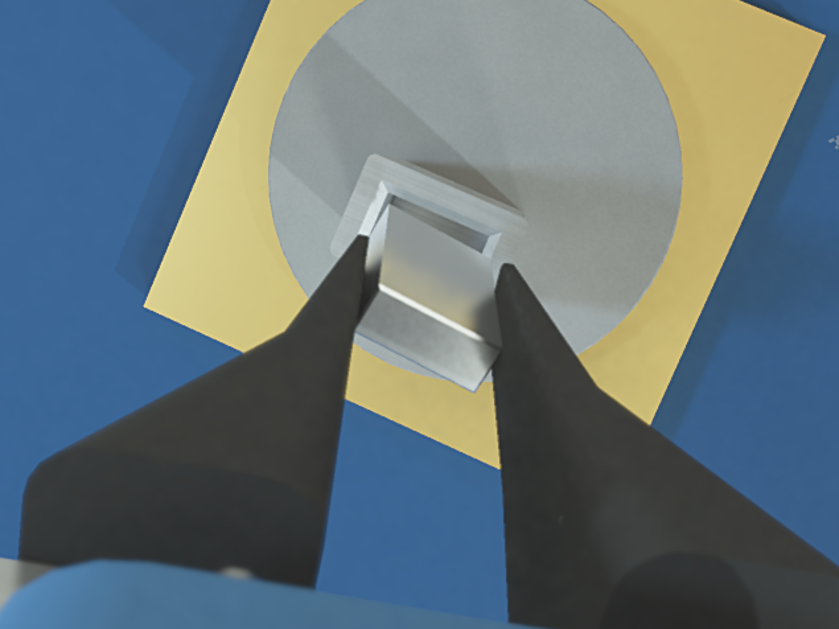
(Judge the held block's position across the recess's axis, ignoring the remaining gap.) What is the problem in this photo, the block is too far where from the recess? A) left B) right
B

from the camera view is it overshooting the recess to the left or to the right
to the right

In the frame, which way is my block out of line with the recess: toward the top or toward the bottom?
bottom

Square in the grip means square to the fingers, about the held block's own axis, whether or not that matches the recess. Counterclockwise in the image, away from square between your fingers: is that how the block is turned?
No

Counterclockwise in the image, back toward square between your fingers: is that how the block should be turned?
Yes

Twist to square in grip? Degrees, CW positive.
-18.0°

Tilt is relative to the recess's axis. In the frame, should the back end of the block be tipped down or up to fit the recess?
up

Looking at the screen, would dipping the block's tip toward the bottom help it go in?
Yes

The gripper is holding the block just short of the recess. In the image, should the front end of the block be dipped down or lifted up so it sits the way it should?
down

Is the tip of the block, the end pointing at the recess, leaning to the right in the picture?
No

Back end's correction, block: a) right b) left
b

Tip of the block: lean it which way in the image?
Right

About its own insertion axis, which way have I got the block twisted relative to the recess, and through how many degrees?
Clockwise, through 7.5 degrees.
